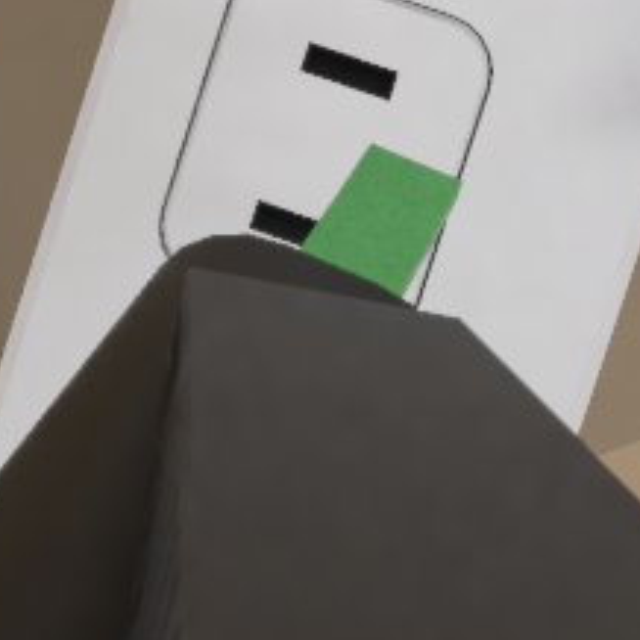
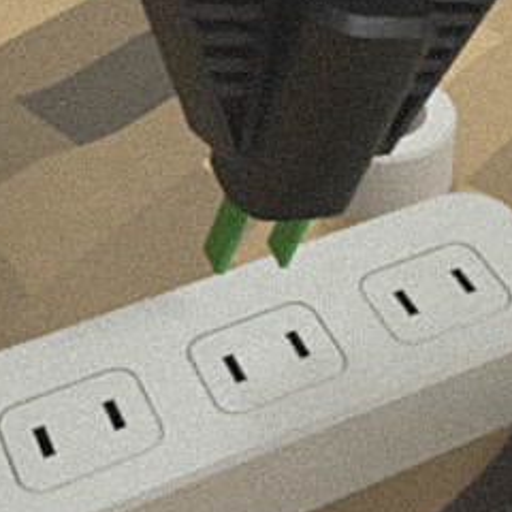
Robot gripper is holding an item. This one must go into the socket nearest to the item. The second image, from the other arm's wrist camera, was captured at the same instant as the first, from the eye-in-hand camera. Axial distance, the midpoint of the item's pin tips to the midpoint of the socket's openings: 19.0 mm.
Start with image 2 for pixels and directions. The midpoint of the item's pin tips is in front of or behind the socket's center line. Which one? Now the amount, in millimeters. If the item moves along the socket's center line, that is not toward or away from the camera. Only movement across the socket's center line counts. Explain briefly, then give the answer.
Image 2: tip at (244, 259), socket at (266, 356)
Image 1: tip at (391, 248), socket at (323, 150)
Let g be the gap along the axis, d the offset away from image 2's camera, and s the offset to the right in image 2
s ≈ -2.3 mm
In image 2 it looks 17.2 mm out along the axis: 0.65 g + 0.76 d + 0.01 s = 17.2
In image 1 it looks 6.8 mm across the axis (right is positive): 0.98 d - 0.21 s = 6.8
Solving: g = 19.0 mm, d = 6.4 mm
Answer: 6.4 mm behind

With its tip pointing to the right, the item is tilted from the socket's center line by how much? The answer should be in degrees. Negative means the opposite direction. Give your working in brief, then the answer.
Tip at (244, 259)
50 mm back along its center line: (345, 33)
If it were straight, that would be at (221, 18)
The difference has a component of 122.8 px to the right
At about 6.77 px/mm, that's 122.8 / 6.77 = 18.1 mm
Its tail end leans asin(18.1 / 50) = 21° that way, so its tip points to the left
Answer: -21

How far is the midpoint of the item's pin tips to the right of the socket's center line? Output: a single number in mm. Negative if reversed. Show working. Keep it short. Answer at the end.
Tip at (244, 259), socket at (266, 356)
Gap along the axis ≈ 19.0 mm
Pushed straight in, it lands at (251, 331)
Its miss has a component of 12.5 px to the left
Scale that way ≈ 5.42 px/mm
Offset = 12.5 / 5.42 = 2.3 mm
Answer: -2.3

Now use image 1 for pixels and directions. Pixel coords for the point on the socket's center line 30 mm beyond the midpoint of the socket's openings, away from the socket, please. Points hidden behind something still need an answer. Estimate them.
(270, 258)

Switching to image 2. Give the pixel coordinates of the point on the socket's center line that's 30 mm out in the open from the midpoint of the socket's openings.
(256, 239)

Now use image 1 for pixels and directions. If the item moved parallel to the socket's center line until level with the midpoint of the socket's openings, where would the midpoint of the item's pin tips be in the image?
(409, 181)

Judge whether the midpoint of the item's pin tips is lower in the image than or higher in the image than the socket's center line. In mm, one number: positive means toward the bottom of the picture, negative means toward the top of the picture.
2.1

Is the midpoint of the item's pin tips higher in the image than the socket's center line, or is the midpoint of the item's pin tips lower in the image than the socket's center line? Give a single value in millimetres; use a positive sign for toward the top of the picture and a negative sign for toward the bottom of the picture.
-2.1

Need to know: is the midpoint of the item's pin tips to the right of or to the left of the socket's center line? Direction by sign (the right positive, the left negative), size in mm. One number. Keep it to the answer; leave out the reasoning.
6.5

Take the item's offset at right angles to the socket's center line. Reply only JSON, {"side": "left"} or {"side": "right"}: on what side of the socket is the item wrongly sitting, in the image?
{"side": "right"}
